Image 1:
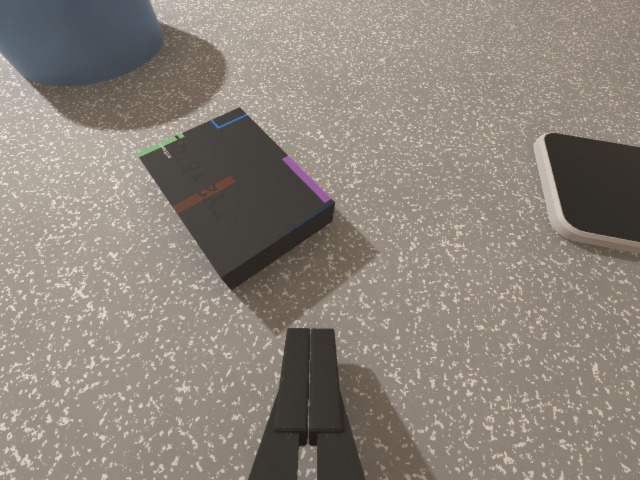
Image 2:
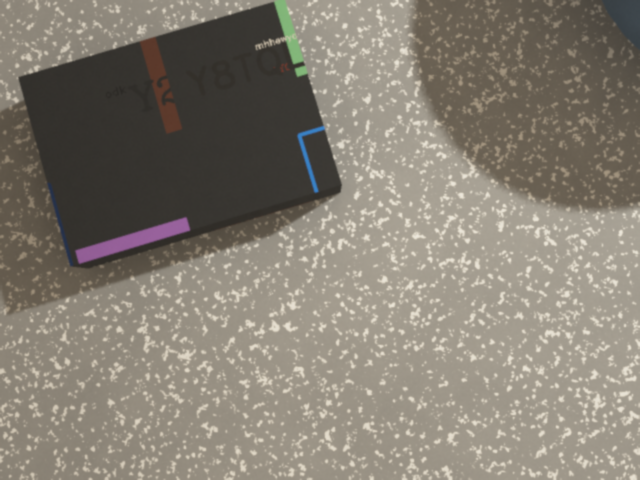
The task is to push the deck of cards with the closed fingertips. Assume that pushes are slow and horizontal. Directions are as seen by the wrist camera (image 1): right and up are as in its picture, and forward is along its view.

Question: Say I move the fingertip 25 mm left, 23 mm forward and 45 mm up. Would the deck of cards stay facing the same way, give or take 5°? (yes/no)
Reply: yes

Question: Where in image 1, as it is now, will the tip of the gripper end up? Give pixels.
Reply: (259, 223)
